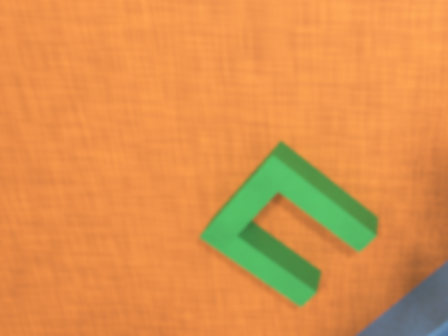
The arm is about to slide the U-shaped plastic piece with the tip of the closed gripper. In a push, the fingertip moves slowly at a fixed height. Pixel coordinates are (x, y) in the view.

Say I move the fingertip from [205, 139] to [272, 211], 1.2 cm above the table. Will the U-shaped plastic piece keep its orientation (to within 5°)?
Yes.
